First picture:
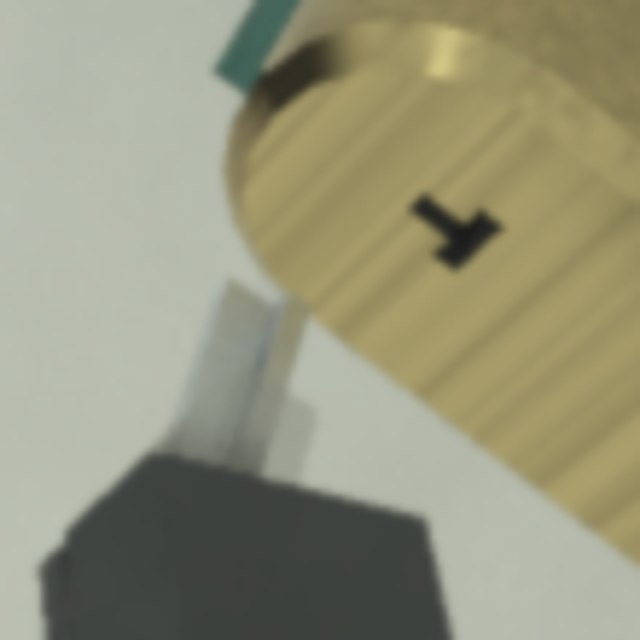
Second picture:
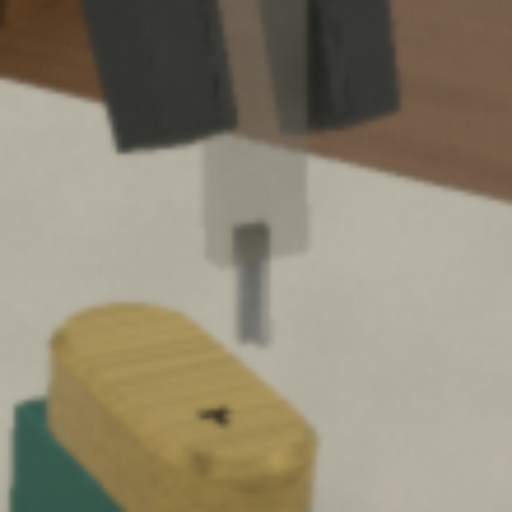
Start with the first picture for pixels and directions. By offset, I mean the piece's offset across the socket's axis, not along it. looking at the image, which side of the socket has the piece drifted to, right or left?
left

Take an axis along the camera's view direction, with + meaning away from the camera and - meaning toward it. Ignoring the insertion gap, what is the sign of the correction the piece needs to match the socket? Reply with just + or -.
+

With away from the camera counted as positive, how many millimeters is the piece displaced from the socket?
-1.1 mm

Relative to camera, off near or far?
Near

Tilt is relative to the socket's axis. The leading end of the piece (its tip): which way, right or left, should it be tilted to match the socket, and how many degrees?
Right, 7°
